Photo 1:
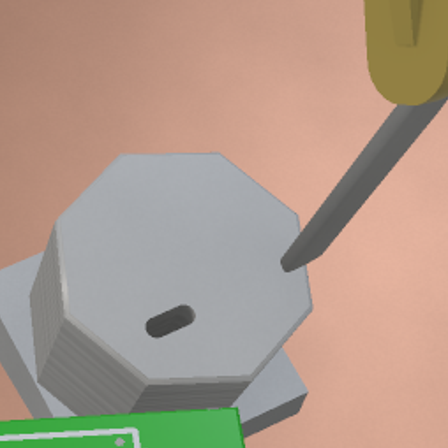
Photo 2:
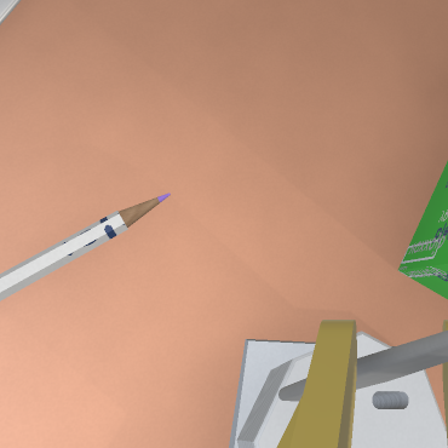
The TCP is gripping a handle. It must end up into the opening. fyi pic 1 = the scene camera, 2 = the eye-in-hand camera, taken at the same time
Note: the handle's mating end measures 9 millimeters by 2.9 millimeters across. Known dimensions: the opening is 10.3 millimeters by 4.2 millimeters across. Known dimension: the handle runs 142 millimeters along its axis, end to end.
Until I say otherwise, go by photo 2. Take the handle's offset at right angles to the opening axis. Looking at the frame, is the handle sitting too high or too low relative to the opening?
Too high
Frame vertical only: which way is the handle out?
Toward the top
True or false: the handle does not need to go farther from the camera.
False
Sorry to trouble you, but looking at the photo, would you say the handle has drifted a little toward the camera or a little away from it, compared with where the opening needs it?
toward
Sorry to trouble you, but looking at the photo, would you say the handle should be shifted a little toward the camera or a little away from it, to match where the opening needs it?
away
